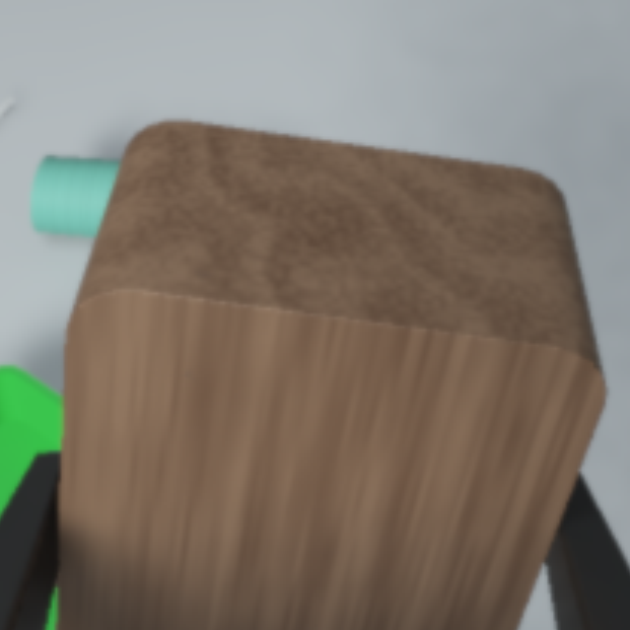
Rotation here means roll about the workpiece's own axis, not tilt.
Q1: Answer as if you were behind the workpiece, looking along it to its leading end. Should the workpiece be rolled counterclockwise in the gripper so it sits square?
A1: yes
